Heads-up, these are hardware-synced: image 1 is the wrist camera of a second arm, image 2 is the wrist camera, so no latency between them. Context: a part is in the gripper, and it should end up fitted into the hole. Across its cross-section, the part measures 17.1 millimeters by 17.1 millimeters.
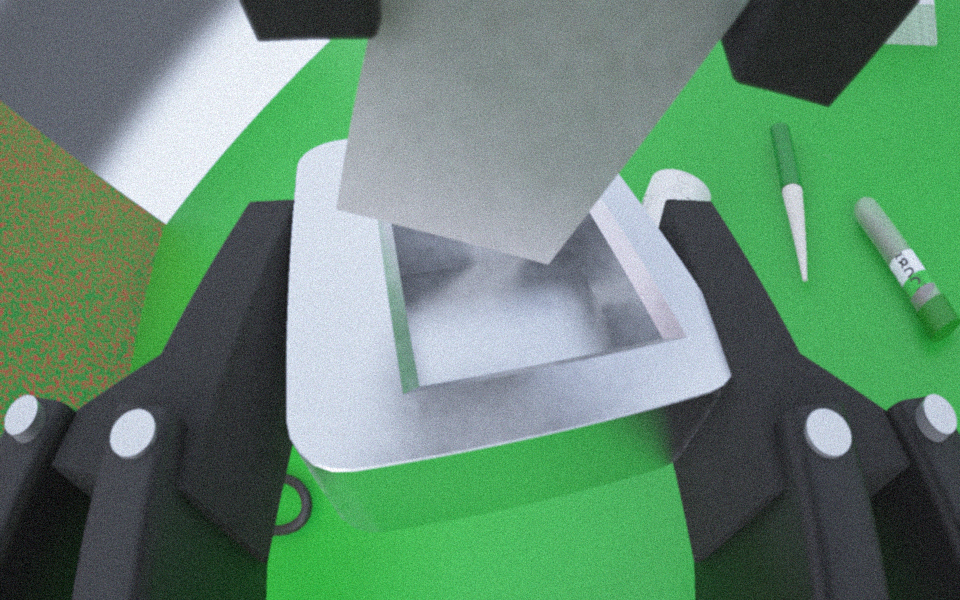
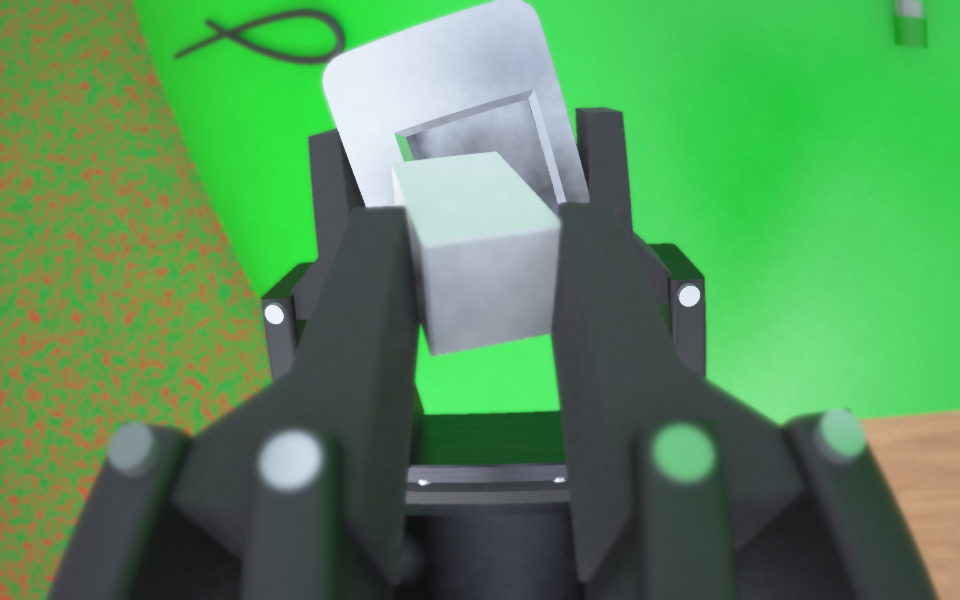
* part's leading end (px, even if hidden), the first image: (455, 164)
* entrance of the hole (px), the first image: (515, 262)
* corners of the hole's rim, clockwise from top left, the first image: (389, 210), (580, 185), (667, 328), (418, 376)
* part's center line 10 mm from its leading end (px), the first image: (493, 75)
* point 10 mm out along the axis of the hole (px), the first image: (520, 184)
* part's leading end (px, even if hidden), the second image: (446, 204)
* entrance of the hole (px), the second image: (484, 178)
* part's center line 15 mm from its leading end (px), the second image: (468, 246)
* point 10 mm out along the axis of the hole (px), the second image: (481, 189)
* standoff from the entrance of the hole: 13.0 mm
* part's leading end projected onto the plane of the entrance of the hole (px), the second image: (454, 187)
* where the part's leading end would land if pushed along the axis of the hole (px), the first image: (459, 271)

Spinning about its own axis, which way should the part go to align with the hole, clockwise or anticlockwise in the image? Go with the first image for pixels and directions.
It should go anticlockwise.

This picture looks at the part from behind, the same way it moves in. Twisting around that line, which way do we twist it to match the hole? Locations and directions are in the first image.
Counterclockwise.

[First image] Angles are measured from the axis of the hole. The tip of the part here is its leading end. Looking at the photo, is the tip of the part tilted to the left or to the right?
To the left.

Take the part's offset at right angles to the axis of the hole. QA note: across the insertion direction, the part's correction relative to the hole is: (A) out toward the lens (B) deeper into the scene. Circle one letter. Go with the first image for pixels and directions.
B

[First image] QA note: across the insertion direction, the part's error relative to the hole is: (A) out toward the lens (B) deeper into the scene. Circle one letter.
A

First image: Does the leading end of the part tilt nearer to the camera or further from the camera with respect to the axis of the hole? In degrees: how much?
12° further

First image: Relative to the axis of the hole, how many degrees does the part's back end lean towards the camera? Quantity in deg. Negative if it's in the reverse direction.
12

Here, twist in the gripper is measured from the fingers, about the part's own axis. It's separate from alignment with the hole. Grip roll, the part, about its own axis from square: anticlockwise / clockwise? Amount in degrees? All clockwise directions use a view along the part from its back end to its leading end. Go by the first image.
1° clockwise

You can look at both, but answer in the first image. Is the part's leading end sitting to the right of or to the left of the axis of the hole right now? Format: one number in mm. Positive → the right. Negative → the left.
-5.9

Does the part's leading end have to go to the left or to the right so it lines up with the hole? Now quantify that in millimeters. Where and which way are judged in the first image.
5.9 mm right

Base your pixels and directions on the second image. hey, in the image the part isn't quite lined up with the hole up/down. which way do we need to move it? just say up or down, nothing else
up

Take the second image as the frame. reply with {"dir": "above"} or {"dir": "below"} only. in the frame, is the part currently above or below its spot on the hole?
{"dir": "below"}
